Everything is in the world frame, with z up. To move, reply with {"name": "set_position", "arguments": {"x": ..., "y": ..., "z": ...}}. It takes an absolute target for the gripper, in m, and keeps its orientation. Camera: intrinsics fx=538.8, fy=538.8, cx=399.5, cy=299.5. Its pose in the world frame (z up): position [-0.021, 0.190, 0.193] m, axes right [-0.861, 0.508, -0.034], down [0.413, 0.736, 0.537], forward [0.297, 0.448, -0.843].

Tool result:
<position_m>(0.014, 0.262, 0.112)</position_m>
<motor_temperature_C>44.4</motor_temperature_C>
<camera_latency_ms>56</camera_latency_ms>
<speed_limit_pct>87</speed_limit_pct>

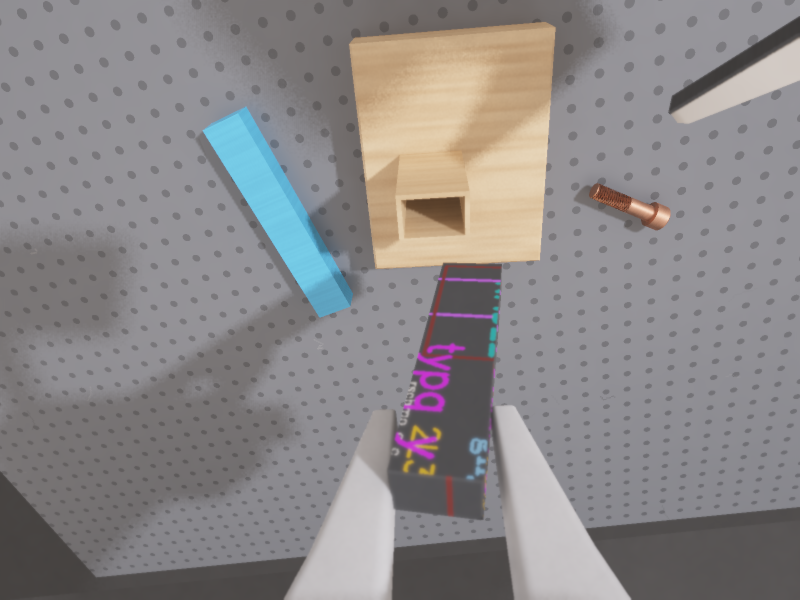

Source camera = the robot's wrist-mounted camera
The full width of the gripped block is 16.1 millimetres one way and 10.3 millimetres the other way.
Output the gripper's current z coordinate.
0.112 m

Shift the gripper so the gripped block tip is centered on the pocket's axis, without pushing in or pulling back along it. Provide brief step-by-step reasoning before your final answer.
Now at (0.014, 0.262, 0.112)
Move by (0.002, -0.018, 0.000)
x: 0.014 + 0.002 = 0.016
y: 0.262 - 0.018 = 0.244
z: 0.112 + 0.000 = 0.112
Final answer: {"name": "set_position", "arguments": {"x": 0.016, "y": 0.244, "z": 0.112}}
